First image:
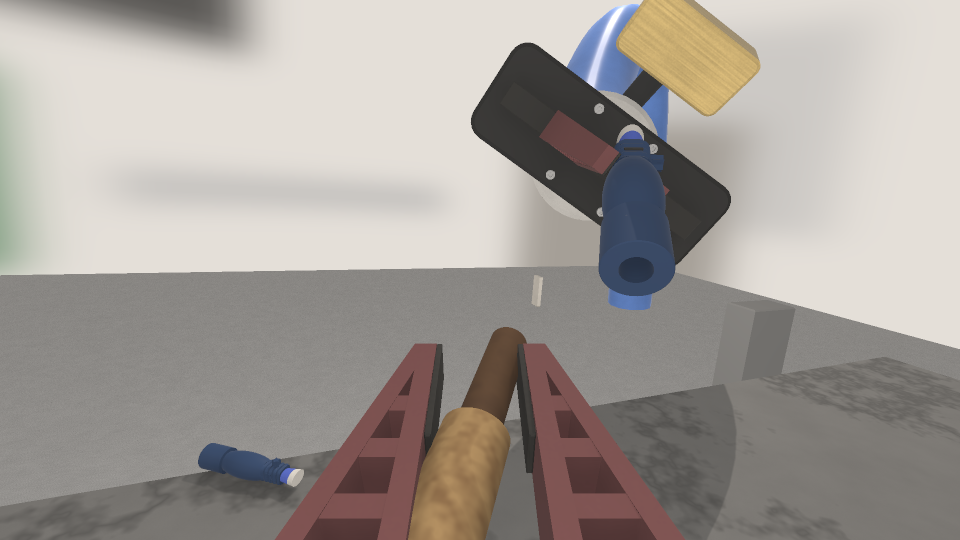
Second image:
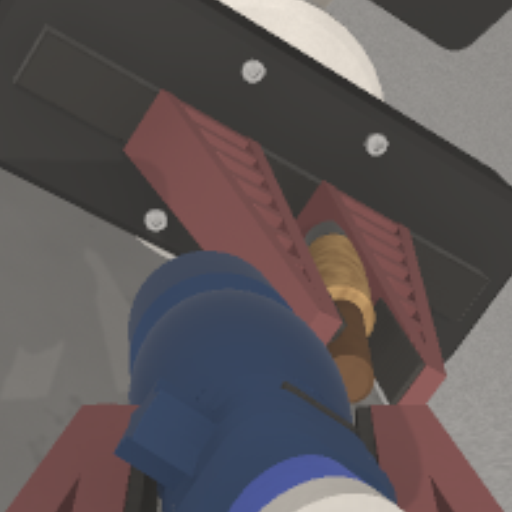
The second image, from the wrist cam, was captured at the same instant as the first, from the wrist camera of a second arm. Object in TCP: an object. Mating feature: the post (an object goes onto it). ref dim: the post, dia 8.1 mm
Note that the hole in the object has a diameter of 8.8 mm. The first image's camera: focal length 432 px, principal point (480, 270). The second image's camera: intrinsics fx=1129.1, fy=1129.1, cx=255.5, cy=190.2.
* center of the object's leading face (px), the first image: (636, 270)
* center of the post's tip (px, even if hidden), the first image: (509, 339)
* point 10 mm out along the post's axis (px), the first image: (518, 315)
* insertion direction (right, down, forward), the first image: [-0.27, 0.44, -0.86]
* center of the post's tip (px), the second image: (348, 382)
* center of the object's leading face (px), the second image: (206, 327)
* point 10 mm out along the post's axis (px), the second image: (351, 410)
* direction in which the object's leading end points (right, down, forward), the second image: [-0.12, -0.07, 0.99]
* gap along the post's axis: 29.7 mm
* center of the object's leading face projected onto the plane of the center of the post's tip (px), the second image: (220, 254)
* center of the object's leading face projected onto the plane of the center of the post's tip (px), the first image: (641, 335)
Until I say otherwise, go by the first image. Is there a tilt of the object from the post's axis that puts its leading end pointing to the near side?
no
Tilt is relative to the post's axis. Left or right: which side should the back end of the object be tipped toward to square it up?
Right
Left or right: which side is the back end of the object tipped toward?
Left
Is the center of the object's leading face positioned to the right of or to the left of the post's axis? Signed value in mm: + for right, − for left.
26.9
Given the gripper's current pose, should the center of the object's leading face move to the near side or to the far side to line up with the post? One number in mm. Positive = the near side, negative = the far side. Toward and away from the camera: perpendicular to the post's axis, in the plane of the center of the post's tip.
-7.0
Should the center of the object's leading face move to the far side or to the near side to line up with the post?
far side
